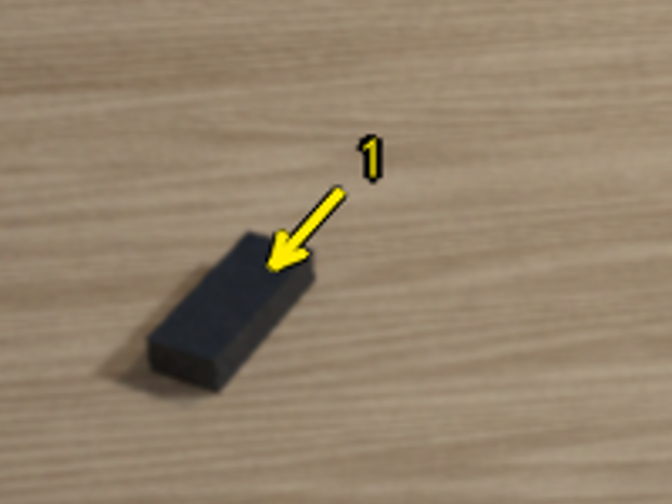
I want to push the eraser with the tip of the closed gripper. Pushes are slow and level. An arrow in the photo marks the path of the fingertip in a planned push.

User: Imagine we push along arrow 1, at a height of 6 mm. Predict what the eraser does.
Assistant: It slides along with almost no turn.
